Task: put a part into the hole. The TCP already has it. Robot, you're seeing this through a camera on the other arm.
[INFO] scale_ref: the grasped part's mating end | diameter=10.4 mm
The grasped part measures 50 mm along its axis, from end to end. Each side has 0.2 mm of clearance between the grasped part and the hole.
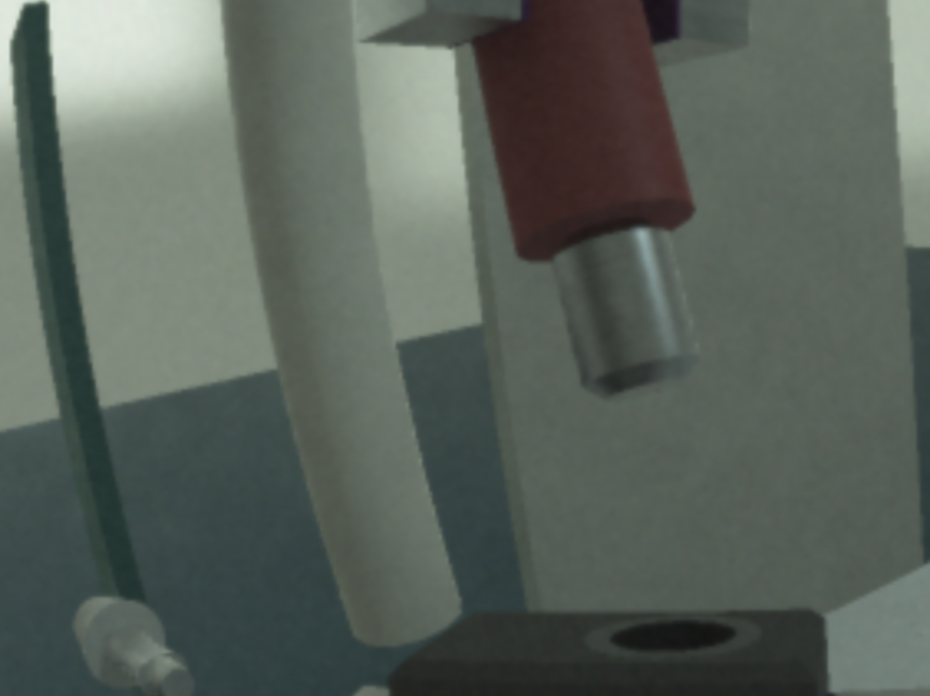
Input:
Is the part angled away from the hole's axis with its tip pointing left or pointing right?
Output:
Right
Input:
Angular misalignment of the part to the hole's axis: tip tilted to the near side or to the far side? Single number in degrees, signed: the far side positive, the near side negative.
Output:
-8
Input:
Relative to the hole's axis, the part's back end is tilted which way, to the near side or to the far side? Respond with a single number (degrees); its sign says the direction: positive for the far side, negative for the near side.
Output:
8
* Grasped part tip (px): [646, 389]
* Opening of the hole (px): [673, 636]
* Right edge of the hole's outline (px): [736, 632]
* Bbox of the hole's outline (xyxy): [609, 621, 737, 652]
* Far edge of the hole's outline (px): [671, 621]
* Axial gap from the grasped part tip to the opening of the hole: 21 mm
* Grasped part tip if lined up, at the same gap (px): [659, 389]
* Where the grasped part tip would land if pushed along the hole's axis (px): [660, 632]
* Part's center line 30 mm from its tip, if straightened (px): [636, 40]
